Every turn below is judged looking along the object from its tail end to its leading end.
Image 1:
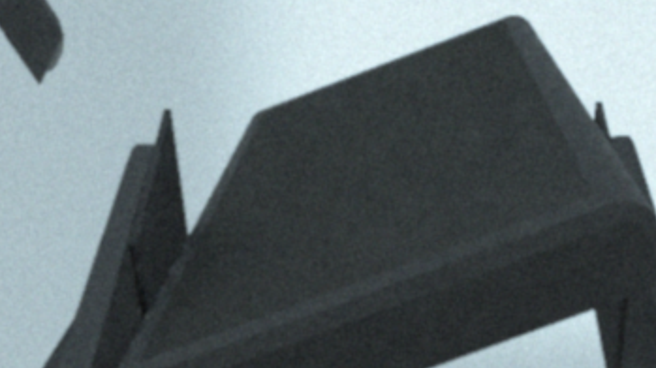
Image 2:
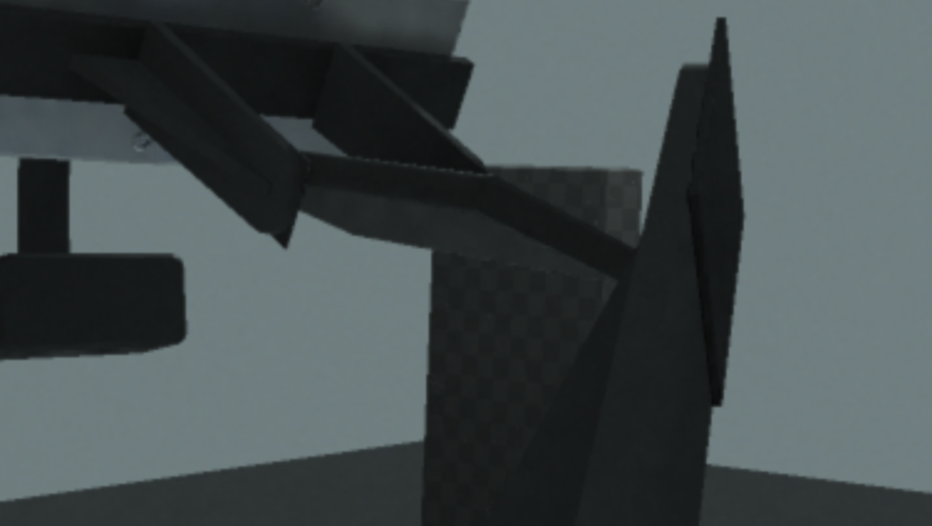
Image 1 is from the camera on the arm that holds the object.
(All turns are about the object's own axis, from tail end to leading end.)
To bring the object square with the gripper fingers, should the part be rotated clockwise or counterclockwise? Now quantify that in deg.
20.2° clockwise

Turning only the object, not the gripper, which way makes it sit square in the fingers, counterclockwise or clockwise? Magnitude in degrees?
20.2° clockwise

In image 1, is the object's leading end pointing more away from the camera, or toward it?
away
